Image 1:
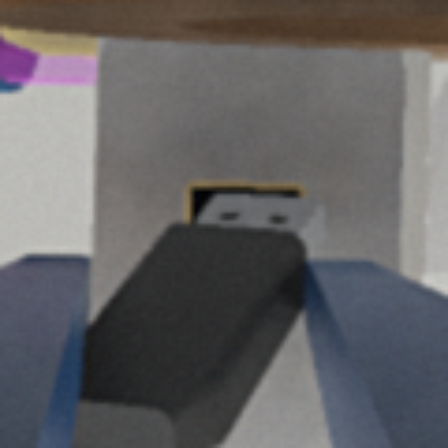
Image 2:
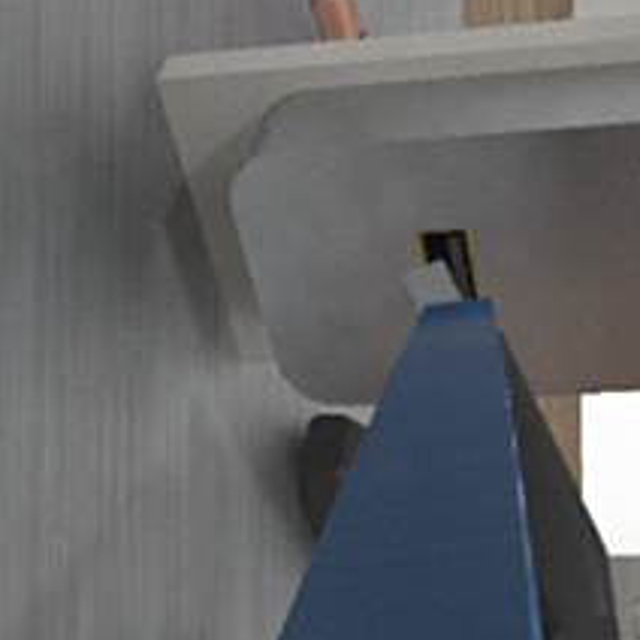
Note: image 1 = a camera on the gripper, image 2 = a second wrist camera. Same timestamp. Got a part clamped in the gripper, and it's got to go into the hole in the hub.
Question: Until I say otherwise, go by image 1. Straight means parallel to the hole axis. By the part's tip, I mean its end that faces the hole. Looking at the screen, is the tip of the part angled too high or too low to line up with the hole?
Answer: Too high
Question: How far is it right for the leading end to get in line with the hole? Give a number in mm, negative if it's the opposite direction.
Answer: -3.9
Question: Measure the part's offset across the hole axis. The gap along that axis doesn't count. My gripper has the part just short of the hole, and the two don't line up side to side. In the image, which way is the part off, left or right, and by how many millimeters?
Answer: Right, 3.9 mm
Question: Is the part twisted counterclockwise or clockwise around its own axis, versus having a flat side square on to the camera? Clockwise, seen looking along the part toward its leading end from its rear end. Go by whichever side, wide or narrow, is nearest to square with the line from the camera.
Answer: counterclockwise
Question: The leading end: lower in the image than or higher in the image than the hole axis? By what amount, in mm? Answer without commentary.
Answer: 0.0 mm
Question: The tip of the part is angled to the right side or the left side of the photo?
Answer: It is angled to the right side.
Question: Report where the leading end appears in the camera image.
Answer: (271, 214)
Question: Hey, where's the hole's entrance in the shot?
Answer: (245, 209)
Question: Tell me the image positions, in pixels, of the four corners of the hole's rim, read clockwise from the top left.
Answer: (190, 185), (301, 189), (300, 233), (189, 230)
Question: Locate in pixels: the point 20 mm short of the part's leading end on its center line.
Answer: (211, 300)
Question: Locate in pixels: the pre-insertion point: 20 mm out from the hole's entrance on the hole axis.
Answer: (225, 217)
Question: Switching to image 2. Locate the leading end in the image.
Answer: (431, 306)
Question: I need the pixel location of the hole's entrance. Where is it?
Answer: (451, 278)
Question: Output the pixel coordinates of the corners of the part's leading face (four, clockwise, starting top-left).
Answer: (400, 272), (442, 258), (461, 337), (421, 351)
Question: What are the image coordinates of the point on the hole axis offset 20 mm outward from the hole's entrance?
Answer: (426, 389)
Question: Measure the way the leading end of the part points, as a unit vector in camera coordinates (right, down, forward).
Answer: [-0.32, -0.72, 0.61]
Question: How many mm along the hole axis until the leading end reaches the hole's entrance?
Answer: 10.8 mm
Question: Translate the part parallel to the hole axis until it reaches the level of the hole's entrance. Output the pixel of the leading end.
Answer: (445, 249)
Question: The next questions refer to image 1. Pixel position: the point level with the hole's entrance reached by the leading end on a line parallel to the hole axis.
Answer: (279, 210)
